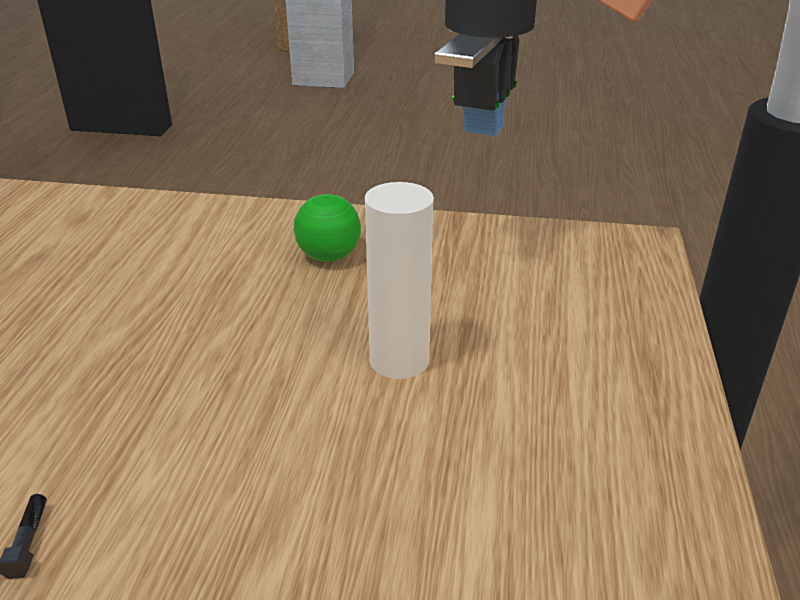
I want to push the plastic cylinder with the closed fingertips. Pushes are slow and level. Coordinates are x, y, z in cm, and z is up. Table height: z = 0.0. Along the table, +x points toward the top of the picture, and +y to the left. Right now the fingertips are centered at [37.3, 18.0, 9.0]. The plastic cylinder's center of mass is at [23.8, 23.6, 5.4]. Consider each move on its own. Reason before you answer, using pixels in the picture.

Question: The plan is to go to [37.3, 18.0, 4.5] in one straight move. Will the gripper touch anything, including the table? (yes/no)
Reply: Path of the gripper's tip: [483, 129] to [479, 189]
Height above the table: 9.0 cm to 4.5 cm
Nothing is in the way.
Answer: no

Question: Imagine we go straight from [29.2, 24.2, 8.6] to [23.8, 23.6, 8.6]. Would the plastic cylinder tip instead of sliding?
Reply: Center of mass: [399, 284]
Path: [389, 188] to [399, 234]
The push is 8.6 cm up, and the edge of the base is 1.8 cm past the center of mass.
Tipping takes table friction over about 0.2, and most tables have more.
Answer: Yes
